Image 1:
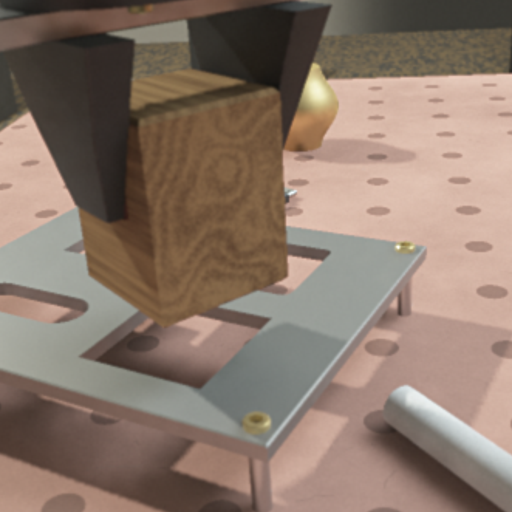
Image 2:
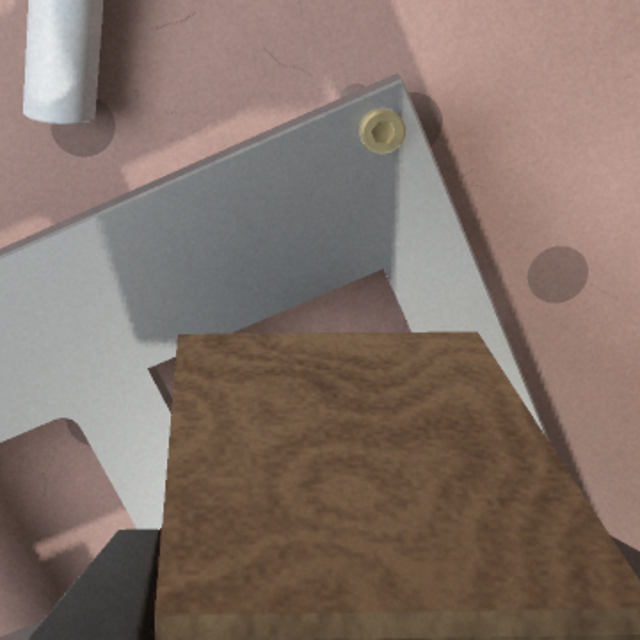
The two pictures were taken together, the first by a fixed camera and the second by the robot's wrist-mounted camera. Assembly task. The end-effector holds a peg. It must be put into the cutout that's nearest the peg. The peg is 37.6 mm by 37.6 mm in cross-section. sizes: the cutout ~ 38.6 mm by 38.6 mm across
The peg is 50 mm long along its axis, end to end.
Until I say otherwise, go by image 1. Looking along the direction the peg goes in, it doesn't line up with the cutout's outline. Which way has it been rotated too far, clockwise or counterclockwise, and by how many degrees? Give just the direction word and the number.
clockwise 24

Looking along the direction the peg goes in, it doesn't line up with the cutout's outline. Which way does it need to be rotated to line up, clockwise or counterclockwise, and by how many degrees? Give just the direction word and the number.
counterclockwise 24

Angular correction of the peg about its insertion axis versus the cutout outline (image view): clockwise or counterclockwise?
counterclockwise

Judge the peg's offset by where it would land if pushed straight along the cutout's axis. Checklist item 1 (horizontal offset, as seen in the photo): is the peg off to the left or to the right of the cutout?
Right

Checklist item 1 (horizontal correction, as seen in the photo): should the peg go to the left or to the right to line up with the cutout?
Left

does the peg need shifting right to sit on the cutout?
no

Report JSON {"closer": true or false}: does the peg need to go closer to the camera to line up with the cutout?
{"closer": false}

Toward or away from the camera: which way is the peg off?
Toward the camera
